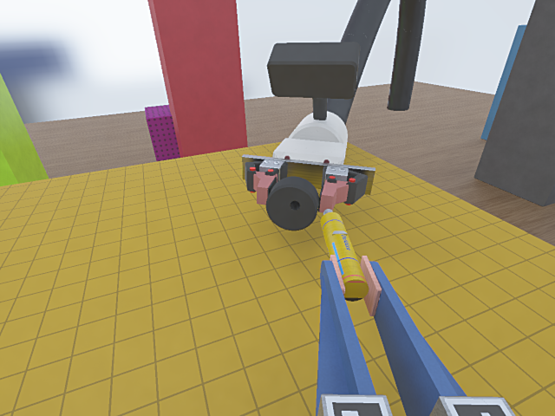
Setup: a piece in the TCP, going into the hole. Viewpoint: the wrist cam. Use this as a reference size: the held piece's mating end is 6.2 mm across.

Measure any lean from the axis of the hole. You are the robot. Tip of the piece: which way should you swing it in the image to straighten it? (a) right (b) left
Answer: a
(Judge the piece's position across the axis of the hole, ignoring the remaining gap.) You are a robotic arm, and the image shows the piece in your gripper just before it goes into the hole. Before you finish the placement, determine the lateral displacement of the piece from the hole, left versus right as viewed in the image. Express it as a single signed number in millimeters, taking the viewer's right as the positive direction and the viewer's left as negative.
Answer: +22.5 mm
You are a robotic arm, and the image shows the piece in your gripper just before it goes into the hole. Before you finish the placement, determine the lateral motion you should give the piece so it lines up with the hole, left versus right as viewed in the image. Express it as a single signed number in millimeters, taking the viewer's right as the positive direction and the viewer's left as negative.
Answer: -22.5 mm
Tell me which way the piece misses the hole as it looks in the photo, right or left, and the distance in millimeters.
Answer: Right, 22.5 millimeters
